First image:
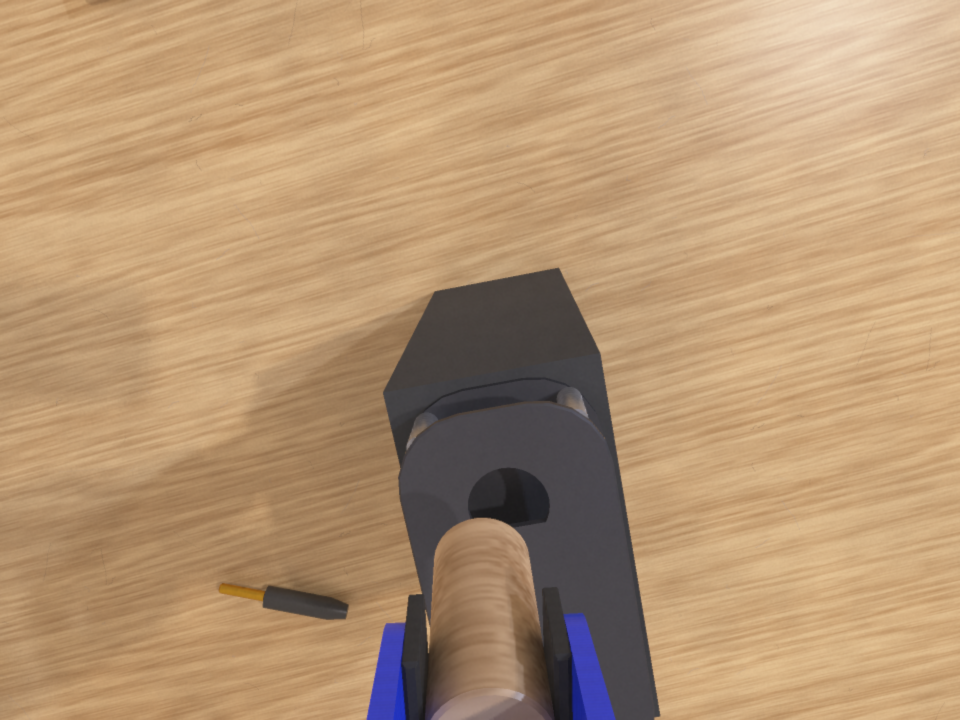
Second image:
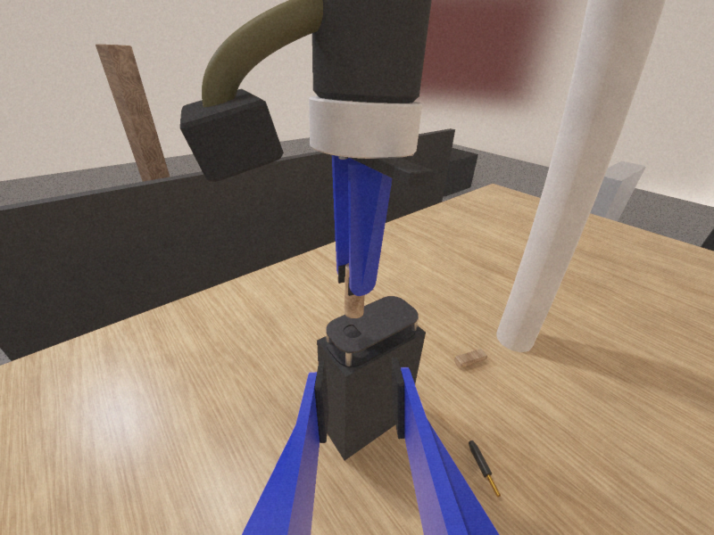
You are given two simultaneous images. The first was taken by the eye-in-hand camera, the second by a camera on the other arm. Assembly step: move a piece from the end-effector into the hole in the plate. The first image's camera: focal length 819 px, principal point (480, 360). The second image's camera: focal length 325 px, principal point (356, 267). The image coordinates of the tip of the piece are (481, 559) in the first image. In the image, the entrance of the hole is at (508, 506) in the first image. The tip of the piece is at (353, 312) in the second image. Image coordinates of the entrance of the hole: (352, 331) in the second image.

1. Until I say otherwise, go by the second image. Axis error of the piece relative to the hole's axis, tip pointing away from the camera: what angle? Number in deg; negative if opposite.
-4
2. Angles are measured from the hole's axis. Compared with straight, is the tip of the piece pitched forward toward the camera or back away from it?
The tip is pitched forward toward the camera.
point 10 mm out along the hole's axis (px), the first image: (509, 530)
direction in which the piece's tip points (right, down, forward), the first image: [-0.02, -0.29, 0.96]
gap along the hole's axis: 23.6 mm
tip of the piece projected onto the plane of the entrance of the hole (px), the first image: (485, 497)
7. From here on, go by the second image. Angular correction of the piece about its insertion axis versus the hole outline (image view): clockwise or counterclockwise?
clockwise
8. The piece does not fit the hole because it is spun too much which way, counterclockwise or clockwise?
counterclockwise
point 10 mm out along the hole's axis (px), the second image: (353, 321)
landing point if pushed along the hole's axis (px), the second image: (353, 335)
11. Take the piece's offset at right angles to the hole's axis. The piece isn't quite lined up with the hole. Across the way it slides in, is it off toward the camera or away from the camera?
toward
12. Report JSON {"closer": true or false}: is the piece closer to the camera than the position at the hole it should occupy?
{"closer": true}
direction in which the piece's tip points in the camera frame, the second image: [-0.05, 0.87, 0.50]
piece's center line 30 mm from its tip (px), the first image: (487, 687)
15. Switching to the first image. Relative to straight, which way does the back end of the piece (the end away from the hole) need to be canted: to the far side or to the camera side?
Camera side
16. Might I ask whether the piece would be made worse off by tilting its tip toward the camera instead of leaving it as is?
Yes
